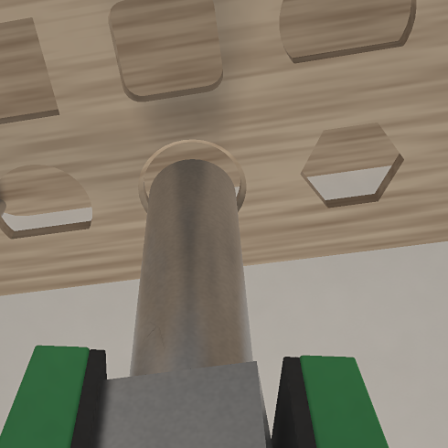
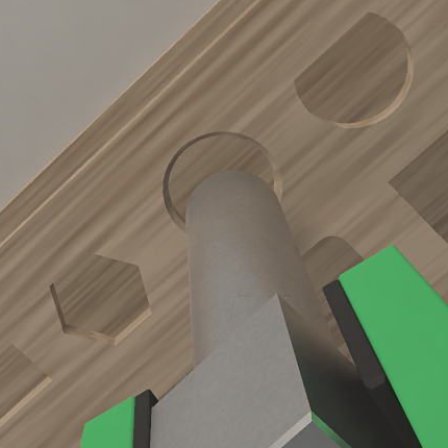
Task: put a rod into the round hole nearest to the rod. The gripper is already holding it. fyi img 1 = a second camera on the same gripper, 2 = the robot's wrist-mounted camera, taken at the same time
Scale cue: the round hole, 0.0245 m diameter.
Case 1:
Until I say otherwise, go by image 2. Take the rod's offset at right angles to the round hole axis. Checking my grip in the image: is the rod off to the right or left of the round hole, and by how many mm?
Right, 1.0 mm
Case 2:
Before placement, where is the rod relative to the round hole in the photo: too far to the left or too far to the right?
It's too far to the right.
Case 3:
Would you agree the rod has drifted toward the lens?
No
